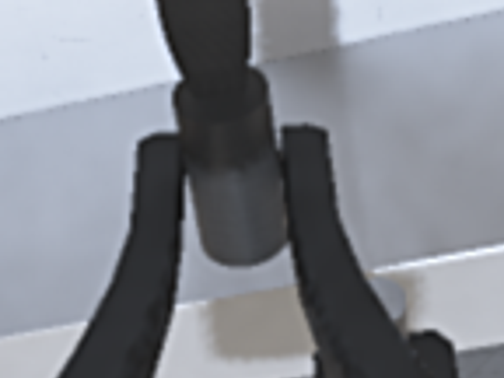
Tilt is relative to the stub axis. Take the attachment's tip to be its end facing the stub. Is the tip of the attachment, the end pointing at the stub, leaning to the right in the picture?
Yes
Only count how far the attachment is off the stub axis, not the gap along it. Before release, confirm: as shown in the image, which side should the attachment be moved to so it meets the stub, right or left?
Right
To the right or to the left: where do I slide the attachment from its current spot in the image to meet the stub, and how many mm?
To the right, 15.9 mm
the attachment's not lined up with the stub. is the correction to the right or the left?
to the right
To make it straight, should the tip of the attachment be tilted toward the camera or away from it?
The tip should be tilted 11° away from the camera.
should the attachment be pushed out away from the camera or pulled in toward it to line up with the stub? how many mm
pulled in toward the camera, 5.8 mm
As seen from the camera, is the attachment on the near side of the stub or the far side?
far
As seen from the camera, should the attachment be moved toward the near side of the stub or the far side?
near
